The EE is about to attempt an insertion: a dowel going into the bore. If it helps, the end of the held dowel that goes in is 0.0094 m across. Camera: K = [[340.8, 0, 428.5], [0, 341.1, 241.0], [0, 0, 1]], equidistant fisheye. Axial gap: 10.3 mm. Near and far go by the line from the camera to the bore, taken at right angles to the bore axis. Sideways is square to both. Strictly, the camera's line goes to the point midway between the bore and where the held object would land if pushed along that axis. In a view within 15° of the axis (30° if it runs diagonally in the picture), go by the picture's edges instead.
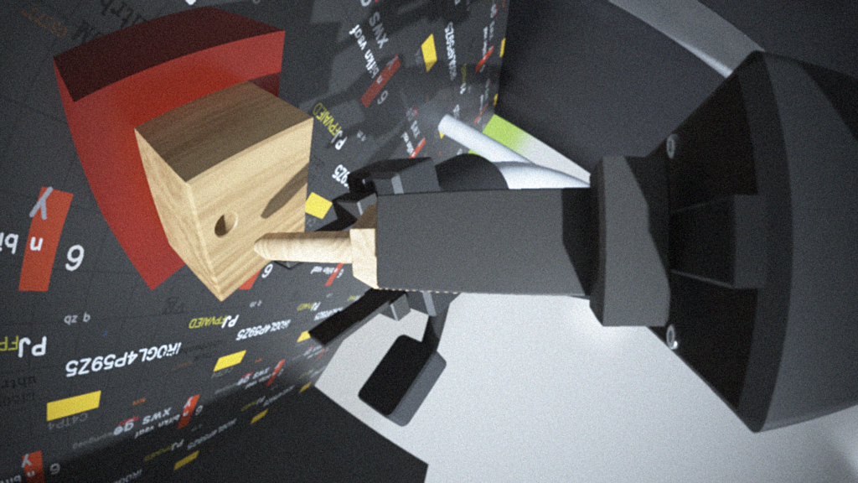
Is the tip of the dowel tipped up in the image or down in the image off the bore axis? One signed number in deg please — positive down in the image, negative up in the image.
+25
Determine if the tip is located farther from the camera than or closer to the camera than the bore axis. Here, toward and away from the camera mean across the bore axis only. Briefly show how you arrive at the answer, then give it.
Tip at [258, 245], bore at [226, 224]
Gap along the axis ≈ 10.3 mm
Pushed straight in, it lands at [241, 230]
Its miss has a component of 15.6 px farther from the camera
Scale that way ≈ 1.58 px/mm
Offset = 15.6 / 1.58 = 9.9 mm
Answer: Farther
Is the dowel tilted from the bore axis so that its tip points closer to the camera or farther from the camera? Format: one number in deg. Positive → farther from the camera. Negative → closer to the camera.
+25
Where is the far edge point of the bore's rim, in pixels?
[232, 229]
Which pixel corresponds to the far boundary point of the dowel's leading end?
[263, 248]
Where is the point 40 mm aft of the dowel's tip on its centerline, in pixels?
[348, 246]
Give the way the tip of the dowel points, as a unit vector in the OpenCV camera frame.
[-0.94, 0.00, 0.34]
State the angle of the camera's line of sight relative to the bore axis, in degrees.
52°
